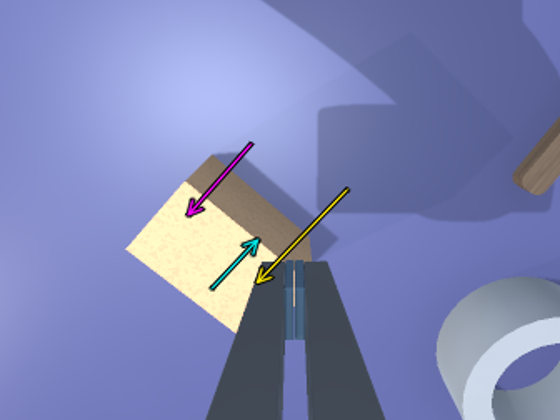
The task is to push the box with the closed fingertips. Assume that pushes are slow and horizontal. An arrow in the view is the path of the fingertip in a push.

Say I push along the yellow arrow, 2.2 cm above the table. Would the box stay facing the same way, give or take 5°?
No.
